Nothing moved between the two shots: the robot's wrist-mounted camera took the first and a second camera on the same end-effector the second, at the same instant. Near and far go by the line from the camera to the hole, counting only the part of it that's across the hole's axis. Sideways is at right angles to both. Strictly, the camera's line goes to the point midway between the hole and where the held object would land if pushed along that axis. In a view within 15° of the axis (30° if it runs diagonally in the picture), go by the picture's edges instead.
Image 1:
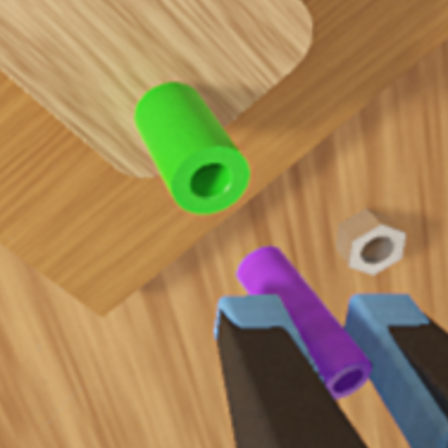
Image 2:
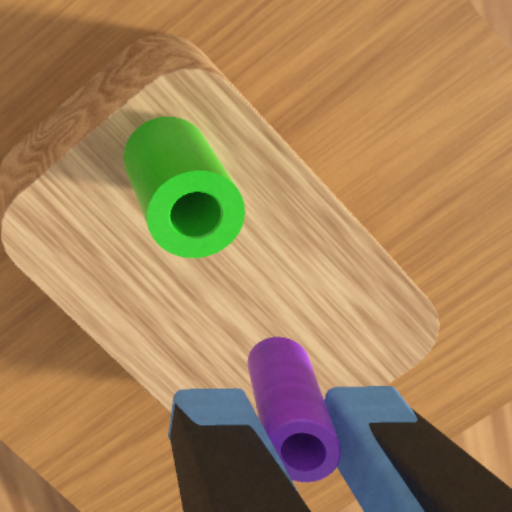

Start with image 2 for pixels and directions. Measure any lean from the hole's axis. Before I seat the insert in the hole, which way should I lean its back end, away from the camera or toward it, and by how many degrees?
Away from the camera, by 10.9 degrees.
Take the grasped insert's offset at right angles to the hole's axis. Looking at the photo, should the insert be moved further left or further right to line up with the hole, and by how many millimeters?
Further left, 1 mm
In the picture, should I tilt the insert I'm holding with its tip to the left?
Yes
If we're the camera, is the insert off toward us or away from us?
away from us
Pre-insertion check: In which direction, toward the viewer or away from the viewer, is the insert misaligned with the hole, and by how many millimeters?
Away from the viewer, 8 mm
